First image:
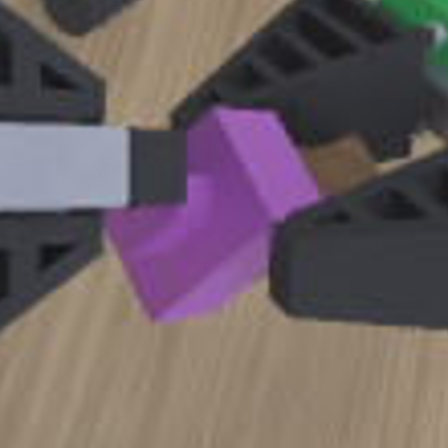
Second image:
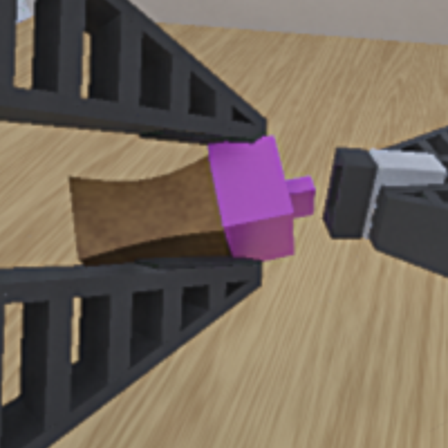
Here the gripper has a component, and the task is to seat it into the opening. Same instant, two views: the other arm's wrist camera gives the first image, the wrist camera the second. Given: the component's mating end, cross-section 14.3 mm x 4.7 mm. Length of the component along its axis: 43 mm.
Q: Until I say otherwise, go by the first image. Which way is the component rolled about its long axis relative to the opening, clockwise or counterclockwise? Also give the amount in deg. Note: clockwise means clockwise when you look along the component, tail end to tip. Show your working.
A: Across its tip, its midline runs from (140, 205) to (155, 234)
Matched to the opening, that would run from (148, 202) to (148, 237)
So it's rolled about 35° clockwise
Answer: clockwise, 35°
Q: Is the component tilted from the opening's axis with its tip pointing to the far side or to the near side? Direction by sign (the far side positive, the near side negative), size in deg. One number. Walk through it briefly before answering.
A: Tip at (148, 220)
20 mm back along its center line: (249, 213)
If it were straight, that would be at (275, 215)
The difference has a component of 21.9 px to the far side
At about 4.12 px/mm, that's 21.9 / 4.12 = 5.3 mm
Its tail end leans asin(5.3 / 20) = 15° that way, so its tip points to the near side
Answer: -15
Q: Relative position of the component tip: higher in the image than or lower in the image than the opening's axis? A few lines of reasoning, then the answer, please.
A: Tip at (148, 220), opening at (148, 167)
Gap along the axis ≈ 2.3 mm
Pushed straight in, it lands at (131, 220)
Its miss has a component of 53.4 px toward the bottom of the picture
Scale that way ≈ 7.99 px/mm
Offset = 53.4 / 7.99 = 6.7 mm
Answer: lower
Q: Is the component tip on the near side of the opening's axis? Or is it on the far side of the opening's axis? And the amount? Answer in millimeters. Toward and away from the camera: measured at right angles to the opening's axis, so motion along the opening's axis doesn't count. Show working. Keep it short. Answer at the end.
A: The first image: tip at (148, 220), opening at (148, 167)
The second image: tip at (312, 194), opening at (332, 193)
Let g be the gap along the axis, d the offset away from the first image's camera, and s the offset downward in the first image
s ≈ 6.7 mm
In the first image it looks 0.0 mm out along the axis: 0.87 g - 0.49 d + 0.01 s = 0.0
In the second image it looks 0.4 mm across the axis (down is positive): 0.87 d - 0.5 s = 0.4
Solving: g = 2.4 mm, d = 4.3 mm
Answer: far side, 4.3 mm
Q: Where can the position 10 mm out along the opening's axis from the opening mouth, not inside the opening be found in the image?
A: (217, 167)
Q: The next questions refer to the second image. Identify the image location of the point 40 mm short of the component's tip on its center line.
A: (107, 233)
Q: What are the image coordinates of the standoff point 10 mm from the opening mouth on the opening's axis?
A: (284, 191)
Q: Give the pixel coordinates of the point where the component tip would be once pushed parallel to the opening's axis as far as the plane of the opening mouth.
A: (322, 194)
